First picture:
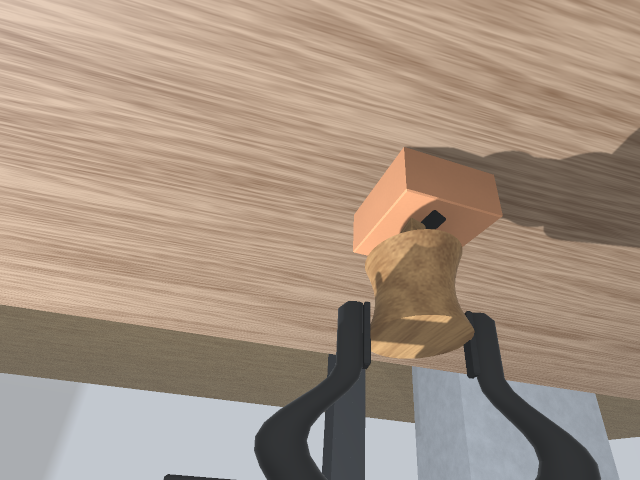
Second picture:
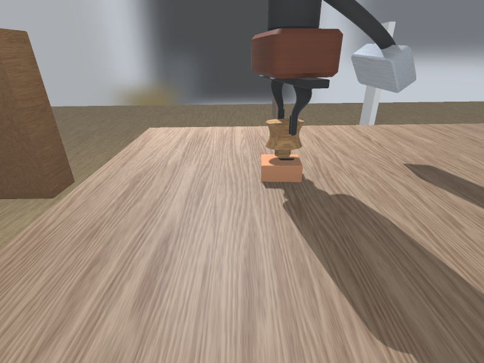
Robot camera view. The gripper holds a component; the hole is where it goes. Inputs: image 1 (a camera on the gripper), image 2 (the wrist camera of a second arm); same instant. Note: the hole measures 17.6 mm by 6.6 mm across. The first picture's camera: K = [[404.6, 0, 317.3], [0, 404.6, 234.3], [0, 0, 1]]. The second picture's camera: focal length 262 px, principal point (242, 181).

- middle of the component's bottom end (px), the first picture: (409, 232)
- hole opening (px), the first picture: (427, 226)
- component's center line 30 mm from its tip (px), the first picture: (414, 319)
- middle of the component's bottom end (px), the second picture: (283, 155)
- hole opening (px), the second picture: (286, 159)
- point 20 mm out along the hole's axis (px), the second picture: (287, 140)
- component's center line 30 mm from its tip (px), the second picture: (284, 127)
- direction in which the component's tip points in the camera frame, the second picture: [0.01, 0.90, 0.43]
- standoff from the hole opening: 1.9 mm
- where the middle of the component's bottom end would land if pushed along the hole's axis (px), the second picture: (282, 157)
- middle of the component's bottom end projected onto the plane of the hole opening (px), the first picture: (409, 228)
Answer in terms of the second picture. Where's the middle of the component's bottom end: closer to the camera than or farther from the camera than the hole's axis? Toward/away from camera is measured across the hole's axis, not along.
farther
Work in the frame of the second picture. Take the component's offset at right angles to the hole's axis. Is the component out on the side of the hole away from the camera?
Yes
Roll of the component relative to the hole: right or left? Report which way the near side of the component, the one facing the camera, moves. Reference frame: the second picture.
right
